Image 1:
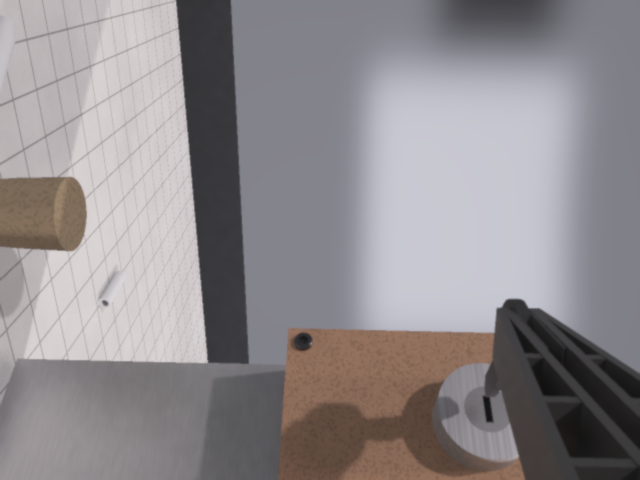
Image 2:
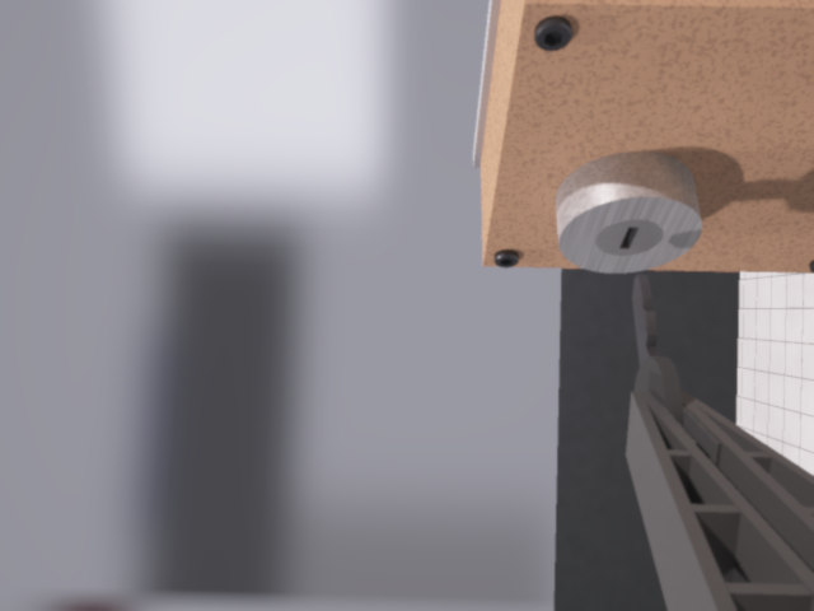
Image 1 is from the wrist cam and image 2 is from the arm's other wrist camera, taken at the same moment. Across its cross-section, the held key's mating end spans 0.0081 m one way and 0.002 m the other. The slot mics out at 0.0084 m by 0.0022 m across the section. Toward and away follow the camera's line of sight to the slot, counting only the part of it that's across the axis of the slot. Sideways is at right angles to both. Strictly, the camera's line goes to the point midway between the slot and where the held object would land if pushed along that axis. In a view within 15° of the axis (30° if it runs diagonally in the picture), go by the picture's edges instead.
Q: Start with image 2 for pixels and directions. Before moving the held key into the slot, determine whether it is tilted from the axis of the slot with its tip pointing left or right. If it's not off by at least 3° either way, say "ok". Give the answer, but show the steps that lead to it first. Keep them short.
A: Tip at [640, 277]
20 mm back along its center line: [651, 366]
If it were straight, that would be at [652, 364]
The difference has a component of 1.1 px left
At about 5.26 px/mm, that's 1.1 / 5.26 = 0.2 mm
Its tail end leans asin(0.2 / 20) = 1° that way, so its tip points right
Answer: ok
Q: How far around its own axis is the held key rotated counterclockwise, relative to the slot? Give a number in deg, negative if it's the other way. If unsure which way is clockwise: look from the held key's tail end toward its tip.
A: 0
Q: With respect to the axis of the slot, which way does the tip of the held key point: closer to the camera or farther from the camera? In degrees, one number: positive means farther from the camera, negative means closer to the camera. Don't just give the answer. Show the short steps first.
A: If it were straight, the held key would be seen about 61° from end-on
It's seen about 63° from end-on
Its tail end leans 63 - 61 = 2° farther from the camera, so its tip points closer to the camera
Answer: -2
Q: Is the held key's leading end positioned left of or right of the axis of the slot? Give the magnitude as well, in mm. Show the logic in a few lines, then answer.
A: Tip at [640, 277], slot at [629, 238]
Gap along the axis ≈ 9.0 mm
Pushed straight in, it lands at [635, 241]
Its miss has a component of 6.2 px right
Scale that way ≈ 4.85 px/mm
Offset = 6.2 / 4.85 = 1.3 mm
Answer: 1.3 mm right
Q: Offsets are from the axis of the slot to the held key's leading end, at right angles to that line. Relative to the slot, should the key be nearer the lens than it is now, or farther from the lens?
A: Nearer
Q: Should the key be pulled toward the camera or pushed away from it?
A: pulled
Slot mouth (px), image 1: [487, 408]
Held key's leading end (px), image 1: [488, 393]
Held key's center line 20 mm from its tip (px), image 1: [505, 360]
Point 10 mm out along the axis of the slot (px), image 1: [495, 395]
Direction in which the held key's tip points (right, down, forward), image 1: [0.00, 0.63, 0.78]
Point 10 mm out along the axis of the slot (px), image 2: [634, 278]
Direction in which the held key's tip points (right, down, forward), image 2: [0.02, -0.90, 0.43]
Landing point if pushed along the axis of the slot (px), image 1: [481, 405]
